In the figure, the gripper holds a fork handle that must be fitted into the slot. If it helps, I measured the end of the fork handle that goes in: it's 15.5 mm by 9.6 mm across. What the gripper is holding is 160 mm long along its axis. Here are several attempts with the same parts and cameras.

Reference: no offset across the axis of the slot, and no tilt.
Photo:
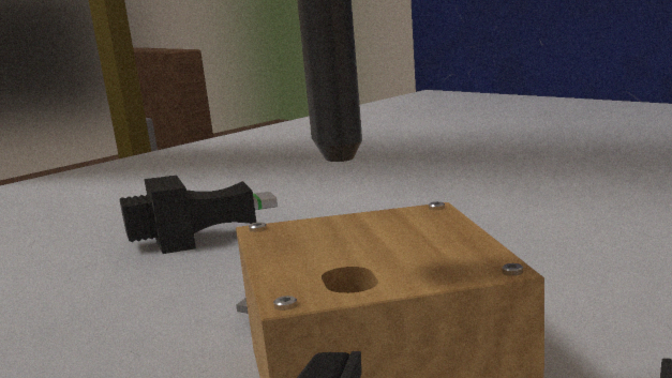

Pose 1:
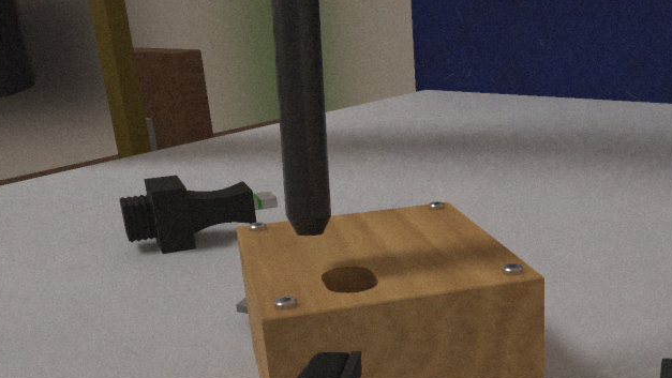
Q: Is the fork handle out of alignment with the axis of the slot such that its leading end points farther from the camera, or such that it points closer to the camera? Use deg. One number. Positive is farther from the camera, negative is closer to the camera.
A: -10
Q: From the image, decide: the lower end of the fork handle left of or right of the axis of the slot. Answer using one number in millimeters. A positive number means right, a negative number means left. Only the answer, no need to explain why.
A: -7.8
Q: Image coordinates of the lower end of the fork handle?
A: (309, 233)

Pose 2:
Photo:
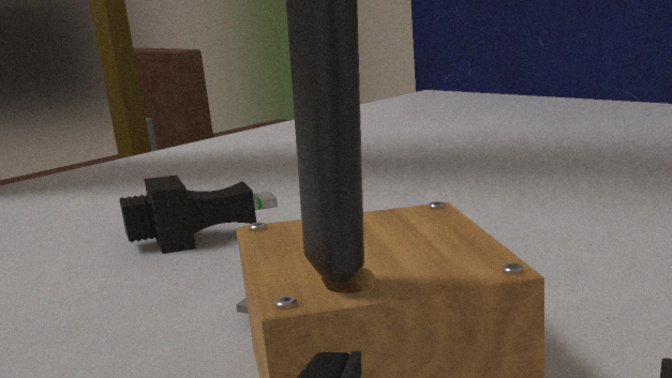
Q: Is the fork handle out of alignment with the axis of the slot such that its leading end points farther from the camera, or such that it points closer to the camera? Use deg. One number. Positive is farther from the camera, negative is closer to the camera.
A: 10
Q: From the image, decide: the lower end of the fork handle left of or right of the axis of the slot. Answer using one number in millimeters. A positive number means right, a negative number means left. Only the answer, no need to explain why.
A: -3.1
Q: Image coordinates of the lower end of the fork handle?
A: (334, 273)

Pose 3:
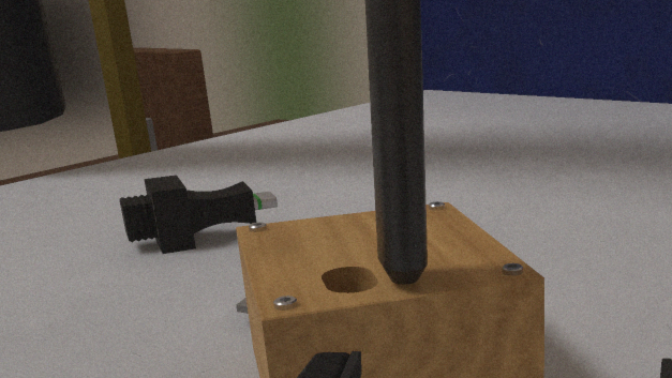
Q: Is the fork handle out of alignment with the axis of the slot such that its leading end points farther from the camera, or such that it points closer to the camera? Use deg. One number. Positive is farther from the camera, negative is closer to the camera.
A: -1
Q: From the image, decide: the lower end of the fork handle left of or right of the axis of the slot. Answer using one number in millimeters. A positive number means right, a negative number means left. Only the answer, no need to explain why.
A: 11.8
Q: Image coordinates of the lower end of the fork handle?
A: (403, 277)

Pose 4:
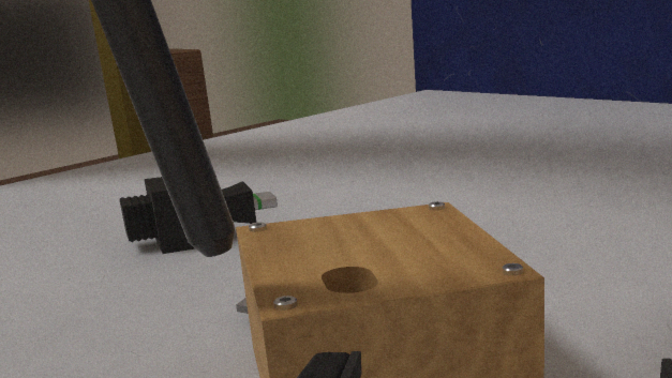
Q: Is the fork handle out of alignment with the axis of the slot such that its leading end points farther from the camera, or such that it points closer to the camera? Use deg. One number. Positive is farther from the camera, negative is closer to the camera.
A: 1
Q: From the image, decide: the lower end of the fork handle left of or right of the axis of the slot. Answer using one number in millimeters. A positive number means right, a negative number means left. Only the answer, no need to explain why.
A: -26.8
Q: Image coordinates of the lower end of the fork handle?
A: (217, 248)

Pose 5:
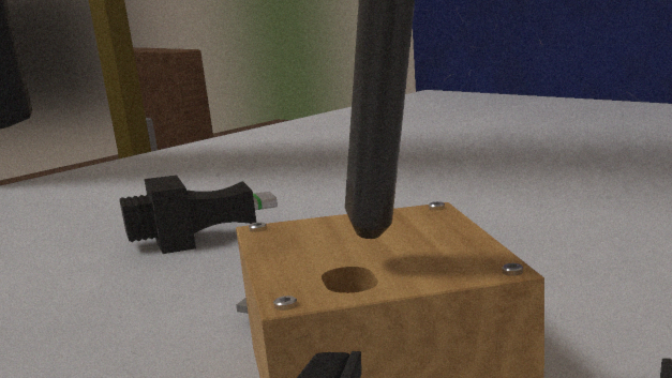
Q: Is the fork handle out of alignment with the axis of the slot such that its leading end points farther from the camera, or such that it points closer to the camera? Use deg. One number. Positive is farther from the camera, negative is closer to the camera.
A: 11
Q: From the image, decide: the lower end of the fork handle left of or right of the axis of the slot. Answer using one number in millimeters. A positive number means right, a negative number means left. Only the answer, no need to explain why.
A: 4.9
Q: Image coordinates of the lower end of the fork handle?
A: (366, 229)

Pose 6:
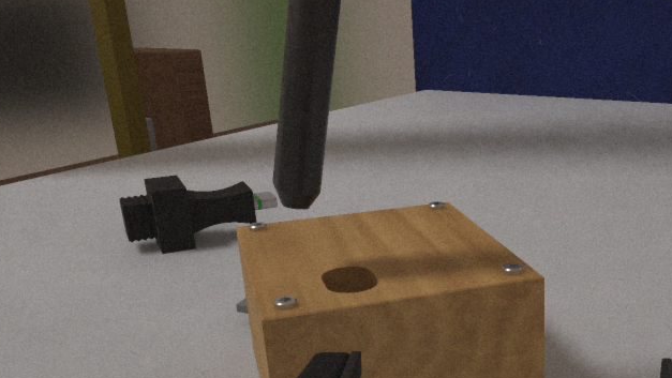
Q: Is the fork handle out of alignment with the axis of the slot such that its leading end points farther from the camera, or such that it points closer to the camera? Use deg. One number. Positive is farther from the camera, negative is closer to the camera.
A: -2
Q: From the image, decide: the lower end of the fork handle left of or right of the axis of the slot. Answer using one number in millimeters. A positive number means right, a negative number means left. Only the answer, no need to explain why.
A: -10.3
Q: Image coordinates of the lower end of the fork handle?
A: (294, 204)

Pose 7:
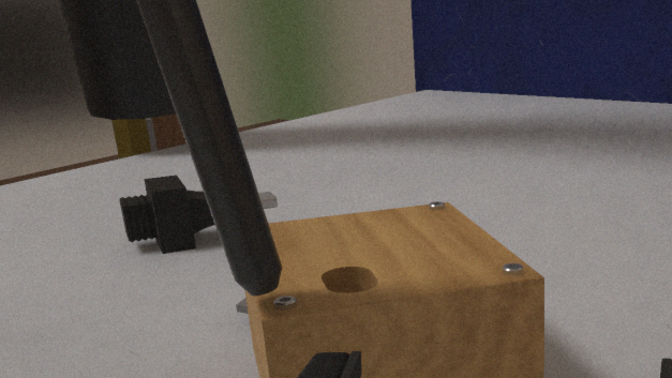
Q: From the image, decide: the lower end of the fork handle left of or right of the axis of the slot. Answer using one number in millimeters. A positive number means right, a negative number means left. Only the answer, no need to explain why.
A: -18.3
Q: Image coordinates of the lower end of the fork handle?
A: (262, 287)
